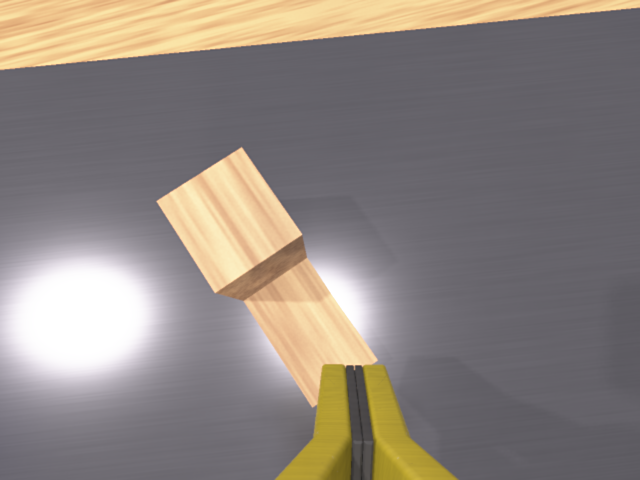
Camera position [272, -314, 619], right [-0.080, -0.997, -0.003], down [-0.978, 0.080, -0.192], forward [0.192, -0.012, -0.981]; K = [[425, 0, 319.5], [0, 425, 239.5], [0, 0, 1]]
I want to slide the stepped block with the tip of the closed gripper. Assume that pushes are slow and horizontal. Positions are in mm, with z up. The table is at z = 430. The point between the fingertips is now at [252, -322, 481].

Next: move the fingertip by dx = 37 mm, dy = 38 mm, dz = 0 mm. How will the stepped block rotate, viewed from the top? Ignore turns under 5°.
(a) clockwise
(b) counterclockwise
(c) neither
a

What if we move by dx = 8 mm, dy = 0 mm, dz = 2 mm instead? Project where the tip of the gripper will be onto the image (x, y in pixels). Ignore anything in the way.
[351, 362]

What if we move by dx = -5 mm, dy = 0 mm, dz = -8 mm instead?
[352, 400]

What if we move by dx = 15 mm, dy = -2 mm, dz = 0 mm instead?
[356, 339]

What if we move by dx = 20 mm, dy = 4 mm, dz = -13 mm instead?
[334, 322]

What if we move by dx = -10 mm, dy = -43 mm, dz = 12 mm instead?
[512, 418]
